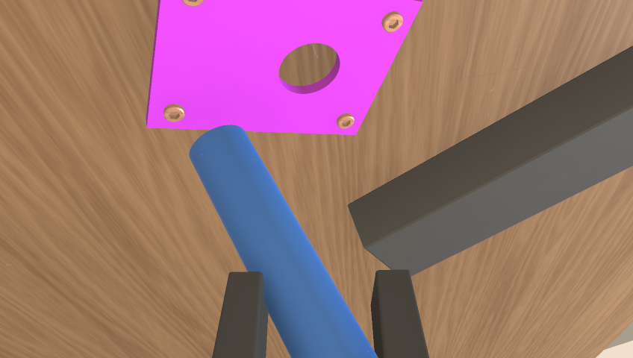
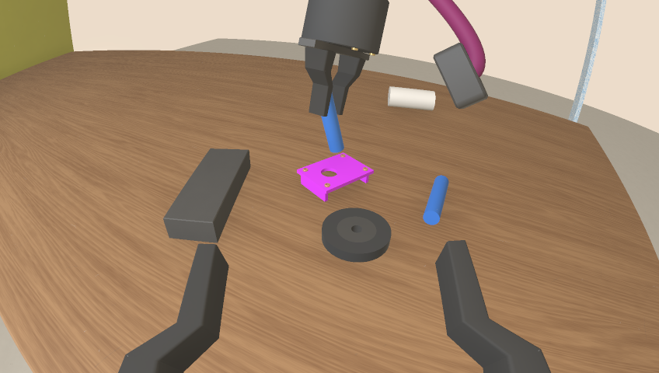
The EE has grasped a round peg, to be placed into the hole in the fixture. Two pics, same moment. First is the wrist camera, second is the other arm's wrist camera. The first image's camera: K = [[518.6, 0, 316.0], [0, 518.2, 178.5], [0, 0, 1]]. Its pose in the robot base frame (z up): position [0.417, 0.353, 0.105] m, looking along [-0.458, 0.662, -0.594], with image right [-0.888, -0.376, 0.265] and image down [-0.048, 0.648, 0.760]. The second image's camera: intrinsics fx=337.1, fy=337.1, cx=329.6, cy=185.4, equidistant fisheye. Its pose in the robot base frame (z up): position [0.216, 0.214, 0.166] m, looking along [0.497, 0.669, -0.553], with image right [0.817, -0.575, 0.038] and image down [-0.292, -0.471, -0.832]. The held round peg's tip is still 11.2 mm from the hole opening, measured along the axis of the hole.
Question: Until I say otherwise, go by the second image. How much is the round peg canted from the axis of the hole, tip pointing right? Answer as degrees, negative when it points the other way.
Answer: 13

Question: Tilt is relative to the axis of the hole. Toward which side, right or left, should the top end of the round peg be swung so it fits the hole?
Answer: right

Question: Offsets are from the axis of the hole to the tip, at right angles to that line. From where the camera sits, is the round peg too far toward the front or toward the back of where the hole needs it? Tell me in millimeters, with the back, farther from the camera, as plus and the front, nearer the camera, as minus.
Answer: +24.5 mm

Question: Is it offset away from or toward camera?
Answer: Away

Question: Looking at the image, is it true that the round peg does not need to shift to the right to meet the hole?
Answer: Yes

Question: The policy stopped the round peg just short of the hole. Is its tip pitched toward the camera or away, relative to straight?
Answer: Its tip is pitched away from the camera.

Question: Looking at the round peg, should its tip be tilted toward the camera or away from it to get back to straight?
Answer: toward
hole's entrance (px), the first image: [309, 69]
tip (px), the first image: [218, 146]
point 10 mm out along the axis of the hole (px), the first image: [321, 98]
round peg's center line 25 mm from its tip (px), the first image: [268, 237]
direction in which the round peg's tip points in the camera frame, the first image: [-0.48, -0.76, 0.43]
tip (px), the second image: [336, 148]
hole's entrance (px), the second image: [329, 172]
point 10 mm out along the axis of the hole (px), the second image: [329, 162]
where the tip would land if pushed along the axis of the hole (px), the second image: [336, 159]
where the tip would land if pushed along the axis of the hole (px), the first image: [211, 111]

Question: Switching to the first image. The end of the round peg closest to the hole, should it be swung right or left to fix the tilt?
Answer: It should be swung right.

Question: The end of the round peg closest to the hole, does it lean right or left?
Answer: It leans left.

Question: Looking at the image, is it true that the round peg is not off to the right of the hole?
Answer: Yes
